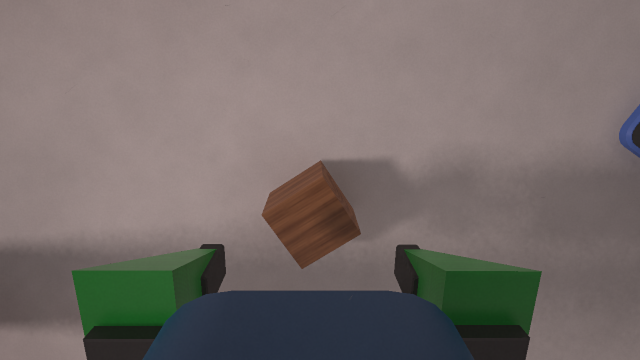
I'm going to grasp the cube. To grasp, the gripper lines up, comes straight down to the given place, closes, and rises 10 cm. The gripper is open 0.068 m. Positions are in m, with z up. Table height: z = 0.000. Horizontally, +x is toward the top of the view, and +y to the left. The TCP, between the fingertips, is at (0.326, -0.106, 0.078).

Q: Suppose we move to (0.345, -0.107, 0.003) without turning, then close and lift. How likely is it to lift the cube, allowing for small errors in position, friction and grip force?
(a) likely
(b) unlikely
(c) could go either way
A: c

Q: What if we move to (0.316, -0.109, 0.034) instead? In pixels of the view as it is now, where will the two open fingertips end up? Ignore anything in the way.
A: (253, 236) and (381, 236)

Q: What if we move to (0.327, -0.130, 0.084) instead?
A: (285, 264) and (461, 265)
